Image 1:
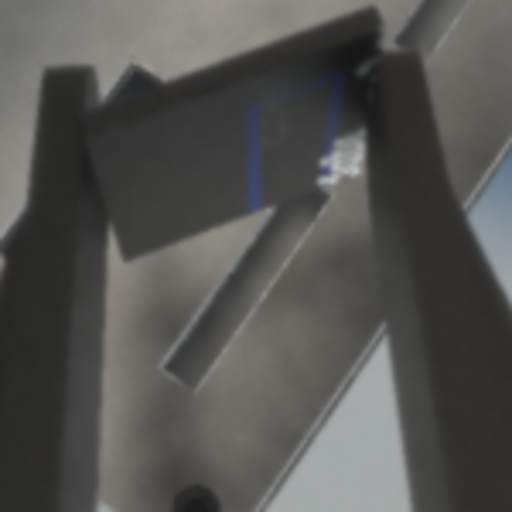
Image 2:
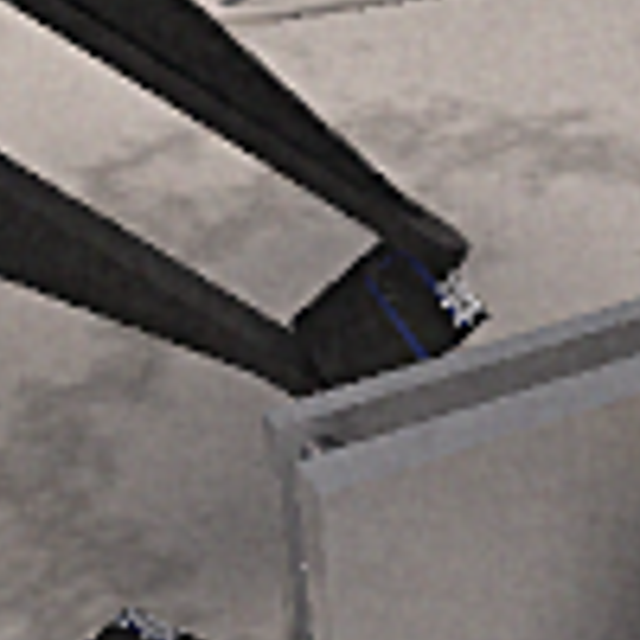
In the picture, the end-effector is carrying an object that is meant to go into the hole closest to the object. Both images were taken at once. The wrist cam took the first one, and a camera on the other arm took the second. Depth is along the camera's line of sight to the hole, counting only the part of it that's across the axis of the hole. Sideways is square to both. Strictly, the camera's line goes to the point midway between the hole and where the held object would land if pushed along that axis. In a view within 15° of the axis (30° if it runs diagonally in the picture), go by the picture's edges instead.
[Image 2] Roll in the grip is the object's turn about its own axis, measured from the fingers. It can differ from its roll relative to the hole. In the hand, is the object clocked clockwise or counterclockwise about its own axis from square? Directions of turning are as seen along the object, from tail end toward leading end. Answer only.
Counterclockwise
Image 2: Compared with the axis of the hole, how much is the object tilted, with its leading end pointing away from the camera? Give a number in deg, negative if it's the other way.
-7
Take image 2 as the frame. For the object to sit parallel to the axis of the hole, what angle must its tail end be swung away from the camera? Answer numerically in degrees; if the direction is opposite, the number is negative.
-7
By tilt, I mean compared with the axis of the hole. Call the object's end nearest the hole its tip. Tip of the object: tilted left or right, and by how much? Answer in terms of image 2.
Left by 3°
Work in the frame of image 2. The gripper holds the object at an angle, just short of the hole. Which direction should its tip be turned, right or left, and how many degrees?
Right, 3 degrees
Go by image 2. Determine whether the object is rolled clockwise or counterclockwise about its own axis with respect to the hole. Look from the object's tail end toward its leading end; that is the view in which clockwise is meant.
Clockwise
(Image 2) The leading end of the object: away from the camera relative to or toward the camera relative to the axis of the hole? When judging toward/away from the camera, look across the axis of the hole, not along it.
Away
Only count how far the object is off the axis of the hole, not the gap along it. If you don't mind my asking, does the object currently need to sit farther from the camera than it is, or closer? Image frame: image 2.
closer
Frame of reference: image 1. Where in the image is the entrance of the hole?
(247, 280)
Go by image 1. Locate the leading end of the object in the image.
(238, 208)
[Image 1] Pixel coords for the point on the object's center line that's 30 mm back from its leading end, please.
(232, 80)
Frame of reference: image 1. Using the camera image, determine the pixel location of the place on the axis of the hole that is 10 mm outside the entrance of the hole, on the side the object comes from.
(248, 266)
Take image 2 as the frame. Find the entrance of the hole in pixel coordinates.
(476, 441)
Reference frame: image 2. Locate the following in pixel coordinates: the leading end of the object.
(422, 369)
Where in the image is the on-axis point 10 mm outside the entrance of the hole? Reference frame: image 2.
(442, 402)
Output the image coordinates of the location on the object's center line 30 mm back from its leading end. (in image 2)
(355, 278)
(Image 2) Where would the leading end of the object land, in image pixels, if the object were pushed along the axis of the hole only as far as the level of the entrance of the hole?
(494, 453)
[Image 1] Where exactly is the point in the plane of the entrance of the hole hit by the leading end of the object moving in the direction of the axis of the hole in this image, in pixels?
(239, 246)
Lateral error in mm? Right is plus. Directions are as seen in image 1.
-0.9 mm
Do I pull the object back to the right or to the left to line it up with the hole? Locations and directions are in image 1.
right
